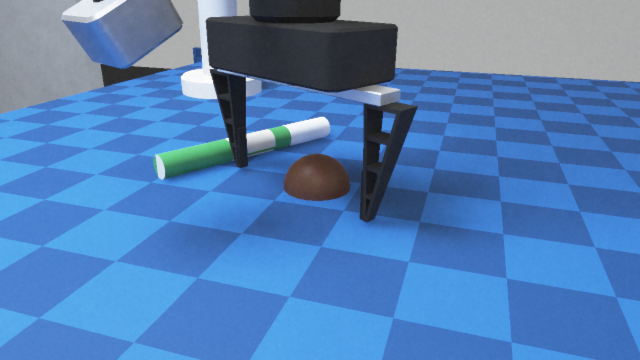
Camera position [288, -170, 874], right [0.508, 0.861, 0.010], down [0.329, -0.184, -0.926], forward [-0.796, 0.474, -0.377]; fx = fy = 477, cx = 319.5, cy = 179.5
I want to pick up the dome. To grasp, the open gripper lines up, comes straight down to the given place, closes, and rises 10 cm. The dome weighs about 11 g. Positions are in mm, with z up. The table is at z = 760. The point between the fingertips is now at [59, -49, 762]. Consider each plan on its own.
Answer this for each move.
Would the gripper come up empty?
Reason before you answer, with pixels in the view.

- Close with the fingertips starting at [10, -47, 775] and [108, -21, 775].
Open fingertips: [264, 145] and [387, 189]
Their height above the table: 15 mm
Way in: clear.
The fingers overlap it by 6 mm from their tips.
They meet a corner or a slope.
That's too steep for friction to hold.
Answer: Yes

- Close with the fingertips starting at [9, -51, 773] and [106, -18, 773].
Open fingertips: [258, 148] and [389, 189]
Their height above the table: 13 mm
Way in: clear.
The fingers overlap it by 7 mm from their tips.
They meet a corner or a slope.
That's too steep for friction to hold.
Answer: Yes
